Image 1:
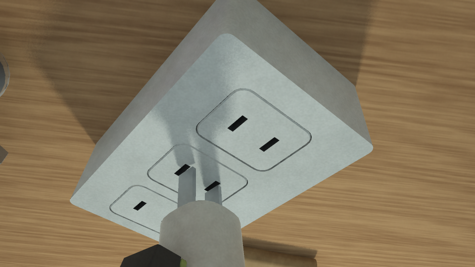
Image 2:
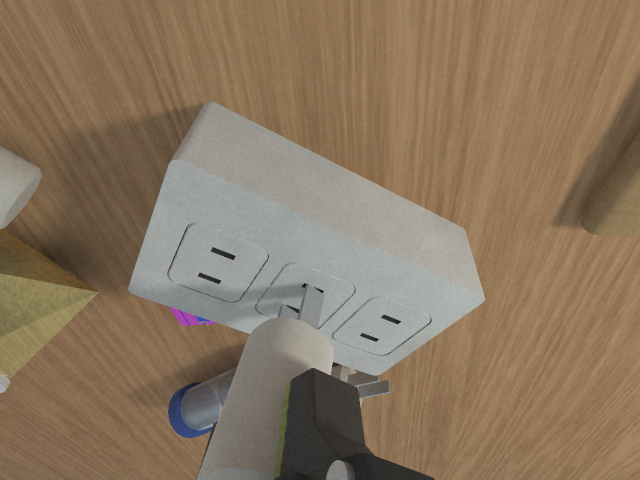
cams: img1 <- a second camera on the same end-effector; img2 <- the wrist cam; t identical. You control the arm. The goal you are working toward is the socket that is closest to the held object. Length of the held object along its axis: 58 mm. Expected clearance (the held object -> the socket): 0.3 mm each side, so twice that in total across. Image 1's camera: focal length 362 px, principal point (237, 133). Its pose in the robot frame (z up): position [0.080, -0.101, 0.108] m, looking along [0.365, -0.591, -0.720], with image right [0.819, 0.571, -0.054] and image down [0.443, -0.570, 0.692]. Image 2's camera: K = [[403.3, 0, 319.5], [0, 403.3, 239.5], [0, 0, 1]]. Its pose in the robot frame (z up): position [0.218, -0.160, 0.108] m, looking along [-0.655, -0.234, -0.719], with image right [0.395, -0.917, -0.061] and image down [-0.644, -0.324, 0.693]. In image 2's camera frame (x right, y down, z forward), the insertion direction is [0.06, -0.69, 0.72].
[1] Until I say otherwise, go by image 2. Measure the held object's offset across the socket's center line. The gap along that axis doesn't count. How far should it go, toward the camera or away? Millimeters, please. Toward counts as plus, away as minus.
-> -1.0 mm

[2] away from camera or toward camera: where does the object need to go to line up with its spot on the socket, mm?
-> away from camera, 1.0 mm

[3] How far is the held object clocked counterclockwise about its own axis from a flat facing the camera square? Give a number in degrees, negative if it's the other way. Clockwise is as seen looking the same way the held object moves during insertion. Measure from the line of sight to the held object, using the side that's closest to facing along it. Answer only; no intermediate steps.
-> -29

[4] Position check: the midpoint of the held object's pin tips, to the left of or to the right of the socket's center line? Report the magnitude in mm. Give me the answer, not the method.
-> Left, 0.4 mm

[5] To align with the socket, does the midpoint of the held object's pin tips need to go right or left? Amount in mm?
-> Right, 0.4 mm

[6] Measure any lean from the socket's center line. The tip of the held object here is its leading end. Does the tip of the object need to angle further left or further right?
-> Further left

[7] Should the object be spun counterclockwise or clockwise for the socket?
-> Counterclockwise

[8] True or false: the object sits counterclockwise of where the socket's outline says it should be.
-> False.

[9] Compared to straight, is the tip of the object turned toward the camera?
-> No

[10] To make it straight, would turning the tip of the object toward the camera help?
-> Yes
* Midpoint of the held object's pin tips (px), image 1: (200, 180)
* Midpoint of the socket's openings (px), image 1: (197, 178)
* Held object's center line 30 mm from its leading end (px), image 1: (201, 260)
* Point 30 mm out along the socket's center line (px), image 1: (183, 261)
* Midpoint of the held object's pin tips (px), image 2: (302, 299)
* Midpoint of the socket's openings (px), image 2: (303, 299)
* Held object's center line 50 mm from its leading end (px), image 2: (260, 466)
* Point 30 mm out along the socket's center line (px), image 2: (293, 391)
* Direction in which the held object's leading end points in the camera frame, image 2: [0.14, -0.59, 0.79]
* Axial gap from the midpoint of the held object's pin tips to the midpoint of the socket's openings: 0.8 mm
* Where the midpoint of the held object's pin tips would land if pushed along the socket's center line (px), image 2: (302, 297)
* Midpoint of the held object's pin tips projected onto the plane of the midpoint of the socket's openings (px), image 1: (200, 178)

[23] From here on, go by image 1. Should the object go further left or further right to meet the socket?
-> left
